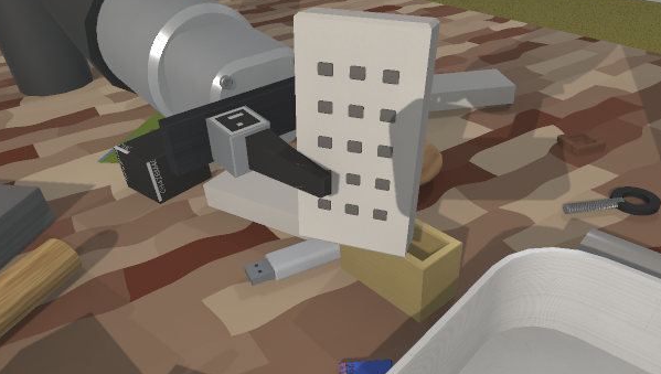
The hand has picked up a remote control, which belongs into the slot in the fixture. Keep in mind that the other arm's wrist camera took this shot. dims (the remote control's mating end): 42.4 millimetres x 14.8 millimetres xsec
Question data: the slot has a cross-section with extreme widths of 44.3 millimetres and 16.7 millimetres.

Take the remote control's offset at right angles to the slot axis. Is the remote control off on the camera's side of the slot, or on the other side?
the camera's side
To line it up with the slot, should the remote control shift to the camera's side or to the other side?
the other side
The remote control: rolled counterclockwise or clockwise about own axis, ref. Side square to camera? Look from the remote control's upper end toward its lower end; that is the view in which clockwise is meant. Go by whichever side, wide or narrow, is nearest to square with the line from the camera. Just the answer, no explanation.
clockwise
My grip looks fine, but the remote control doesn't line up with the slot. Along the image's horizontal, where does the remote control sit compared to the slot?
To the left of it.
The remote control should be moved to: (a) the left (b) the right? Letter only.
b
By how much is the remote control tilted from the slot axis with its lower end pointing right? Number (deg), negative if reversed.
-4.3
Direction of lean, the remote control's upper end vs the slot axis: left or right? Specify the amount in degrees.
4.3° right
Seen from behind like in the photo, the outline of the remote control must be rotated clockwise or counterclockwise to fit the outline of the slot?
clockwise
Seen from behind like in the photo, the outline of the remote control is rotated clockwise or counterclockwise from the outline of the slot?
counterclockwise
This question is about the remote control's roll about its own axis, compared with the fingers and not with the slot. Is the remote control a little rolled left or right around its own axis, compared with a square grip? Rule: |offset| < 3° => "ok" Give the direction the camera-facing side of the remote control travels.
right
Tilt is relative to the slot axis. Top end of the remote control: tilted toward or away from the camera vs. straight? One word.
away
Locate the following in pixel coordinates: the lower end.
[356, 238]
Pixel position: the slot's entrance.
[397, 229]
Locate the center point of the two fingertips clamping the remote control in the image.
[360, 171]
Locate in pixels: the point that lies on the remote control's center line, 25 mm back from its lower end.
[359, 181]
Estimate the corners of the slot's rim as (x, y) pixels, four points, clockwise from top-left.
[350, 217], [376, 203], [448, 242], [422, 259]
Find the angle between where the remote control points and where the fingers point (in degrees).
82.4
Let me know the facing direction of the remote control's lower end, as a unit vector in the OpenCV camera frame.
[-0.04, 0.83, 0.55]
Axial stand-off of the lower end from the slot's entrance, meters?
0.013 m
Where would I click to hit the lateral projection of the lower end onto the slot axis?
[398, 204]
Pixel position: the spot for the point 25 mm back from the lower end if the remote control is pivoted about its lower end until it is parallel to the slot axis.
[353, 183]
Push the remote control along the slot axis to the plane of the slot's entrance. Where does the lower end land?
[357, 264]
